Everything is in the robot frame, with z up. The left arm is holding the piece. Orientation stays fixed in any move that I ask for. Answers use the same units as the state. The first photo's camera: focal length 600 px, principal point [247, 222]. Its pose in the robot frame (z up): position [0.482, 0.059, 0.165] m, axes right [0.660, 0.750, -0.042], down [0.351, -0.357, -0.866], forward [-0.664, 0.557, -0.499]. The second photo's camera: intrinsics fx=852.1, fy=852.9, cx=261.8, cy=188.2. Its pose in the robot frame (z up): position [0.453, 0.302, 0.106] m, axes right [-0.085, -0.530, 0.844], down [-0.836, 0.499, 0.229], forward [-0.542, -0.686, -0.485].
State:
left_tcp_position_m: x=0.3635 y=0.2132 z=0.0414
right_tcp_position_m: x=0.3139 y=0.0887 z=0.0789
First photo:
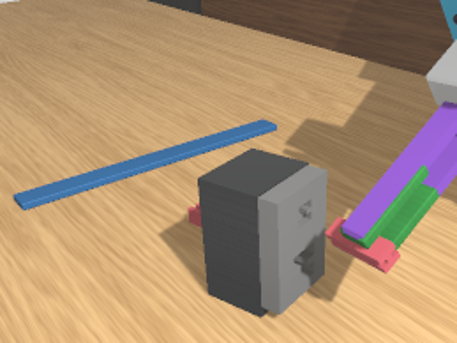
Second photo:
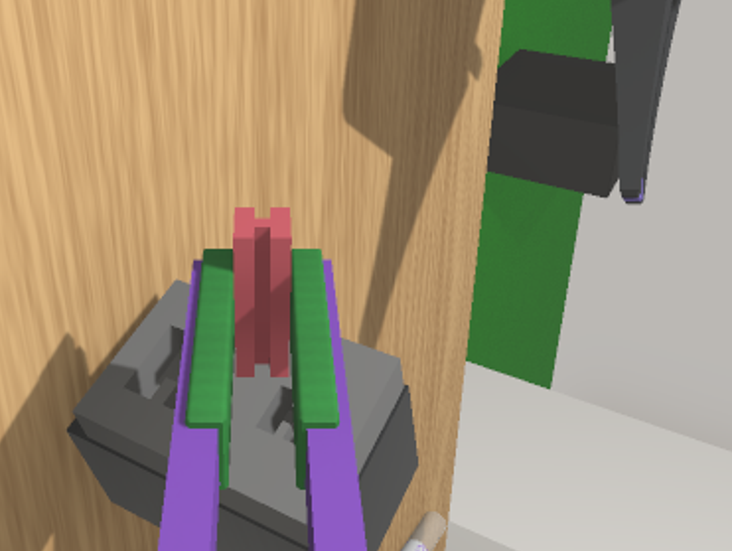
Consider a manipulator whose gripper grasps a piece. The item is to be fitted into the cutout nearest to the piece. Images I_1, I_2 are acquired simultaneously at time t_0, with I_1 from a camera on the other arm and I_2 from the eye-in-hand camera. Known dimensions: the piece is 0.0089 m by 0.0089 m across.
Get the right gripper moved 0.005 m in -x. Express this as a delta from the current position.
x=-0.0050 y=0.0000 z=0.0000
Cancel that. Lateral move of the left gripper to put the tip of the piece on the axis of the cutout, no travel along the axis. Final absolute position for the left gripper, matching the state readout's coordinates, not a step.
x=0.3634 y=0.2136 z=0.0446
